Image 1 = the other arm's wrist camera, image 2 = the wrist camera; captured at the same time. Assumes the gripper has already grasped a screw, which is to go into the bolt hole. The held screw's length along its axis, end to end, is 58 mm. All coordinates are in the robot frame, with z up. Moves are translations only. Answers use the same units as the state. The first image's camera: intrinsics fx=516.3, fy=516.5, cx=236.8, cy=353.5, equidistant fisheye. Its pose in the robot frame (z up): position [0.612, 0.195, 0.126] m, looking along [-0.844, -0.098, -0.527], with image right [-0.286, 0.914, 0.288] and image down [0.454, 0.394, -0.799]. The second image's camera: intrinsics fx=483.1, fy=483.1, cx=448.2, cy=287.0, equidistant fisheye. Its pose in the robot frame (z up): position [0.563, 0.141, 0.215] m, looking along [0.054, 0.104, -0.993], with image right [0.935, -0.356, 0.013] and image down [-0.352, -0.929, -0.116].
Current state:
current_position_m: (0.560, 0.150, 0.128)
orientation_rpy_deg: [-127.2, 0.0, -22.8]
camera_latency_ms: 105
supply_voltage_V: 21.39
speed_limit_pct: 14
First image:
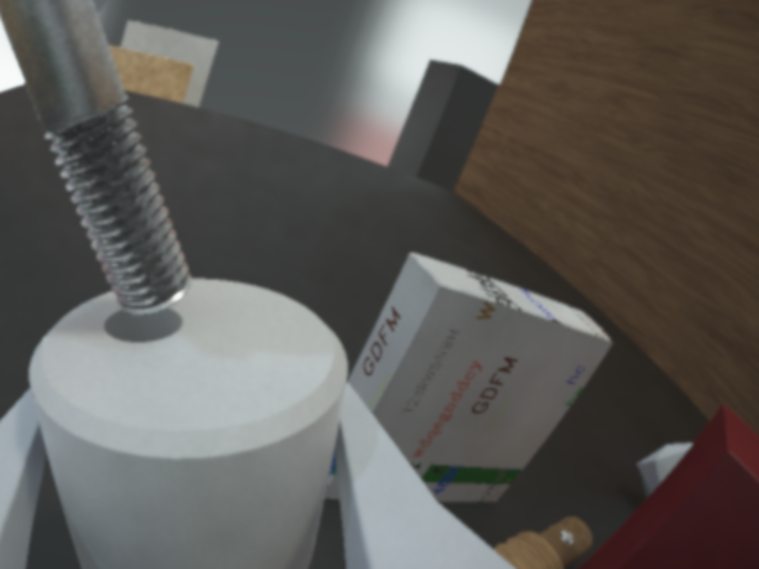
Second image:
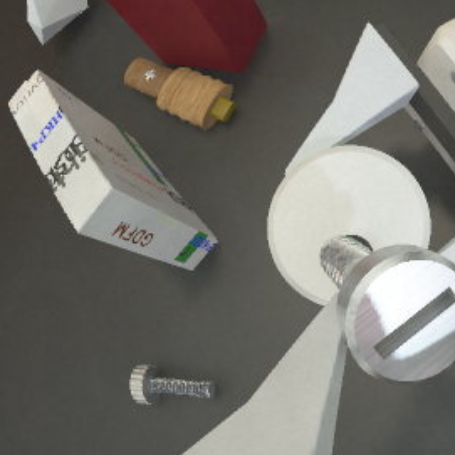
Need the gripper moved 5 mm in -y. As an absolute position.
(0.560, 0.145, 0.128)
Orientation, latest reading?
[-127.2, 0.0, -22.8]
